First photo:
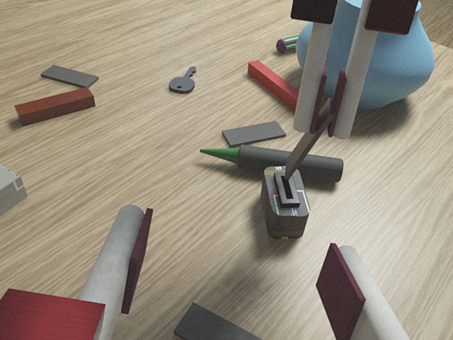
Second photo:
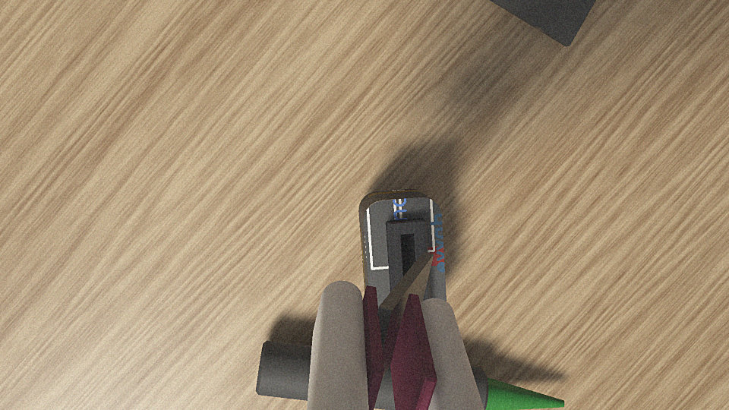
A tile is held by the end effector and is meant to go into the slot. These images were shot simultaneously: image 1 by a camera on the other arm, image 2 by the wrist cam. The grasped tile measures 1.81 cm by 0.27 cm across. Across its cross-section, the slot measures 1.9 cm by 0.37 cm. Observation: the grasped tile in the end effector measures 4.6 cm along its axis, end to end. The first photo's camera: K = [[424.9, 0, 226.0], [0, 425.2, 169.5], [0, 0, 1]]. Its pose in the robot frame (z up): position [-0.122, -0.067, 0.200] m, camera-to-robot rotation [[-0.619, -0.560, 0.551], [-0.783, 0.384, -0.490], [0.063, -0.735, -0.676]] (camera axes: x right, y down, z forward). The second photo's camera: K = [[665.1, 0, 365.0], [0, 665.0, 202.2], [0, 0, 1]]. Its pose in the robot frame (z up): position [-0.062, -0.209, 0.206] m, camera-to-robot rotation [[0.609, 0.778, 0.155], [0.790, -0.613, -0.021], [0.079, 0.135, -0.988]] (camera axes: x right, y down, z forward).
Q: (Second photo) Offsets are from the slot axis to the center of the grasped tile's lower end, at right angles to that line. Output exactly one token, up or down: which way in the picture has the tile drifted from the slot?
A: down
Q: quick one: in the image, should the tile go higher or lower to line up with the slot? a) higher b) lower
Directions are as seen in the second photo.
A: a
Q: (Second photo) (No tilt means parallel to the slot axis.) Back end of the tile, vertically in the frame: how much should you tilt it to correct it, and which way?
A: 2°, up
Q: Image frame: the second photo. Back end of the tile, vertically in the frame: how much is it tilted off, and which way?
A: 2°, down
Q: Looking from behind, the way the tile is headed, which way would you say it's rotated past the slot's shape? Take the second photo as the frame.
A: Clockwise.
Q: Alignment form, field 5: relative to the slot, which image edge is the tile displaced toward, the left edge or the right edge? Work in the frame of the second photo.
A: Right edge
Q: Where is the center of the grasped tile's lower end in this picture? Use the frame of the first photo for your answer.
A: (287, 170)
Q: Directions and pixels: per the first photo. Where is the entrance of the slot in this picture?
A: (286, 186)
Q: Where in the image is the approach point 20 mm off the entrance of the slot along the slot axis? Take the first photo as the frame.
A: (292, 161)
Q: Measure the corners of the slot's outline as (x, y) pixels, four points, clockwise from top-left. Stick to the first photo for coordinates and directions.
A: (280, 175), (287, 175), (293, 198), (286, 198)
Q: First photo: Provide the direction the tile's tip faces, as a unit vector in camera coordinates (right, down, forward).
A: [-0.41, 0.70, 0.59]
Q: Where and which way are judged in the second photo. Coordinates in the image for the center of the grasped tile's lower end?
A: (421, 285)
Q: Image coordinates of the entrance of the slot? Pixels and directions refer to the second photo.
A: (409, 267)
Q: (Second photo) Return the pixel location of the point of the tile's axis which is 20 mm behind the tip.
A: (404, 309)
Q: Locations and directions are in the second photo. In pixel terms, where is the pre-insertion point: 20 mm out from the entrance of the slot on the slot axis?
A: (421, 286)
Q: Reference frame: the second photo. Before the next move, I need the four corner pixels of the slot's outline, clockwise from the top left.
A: (400, 234), (414, 233), (418, 299), (405, 301)
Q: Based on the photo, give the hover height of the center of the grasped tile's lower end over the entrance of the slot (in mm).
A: 11.7
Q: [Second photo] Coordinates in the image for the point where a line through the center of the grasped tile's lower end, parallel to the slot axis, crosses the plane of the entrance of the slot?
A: (414, 274)
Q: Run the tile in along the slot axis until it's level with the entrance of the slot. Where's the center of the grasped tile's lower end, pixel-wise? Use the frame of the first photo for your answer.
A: (284, 184)
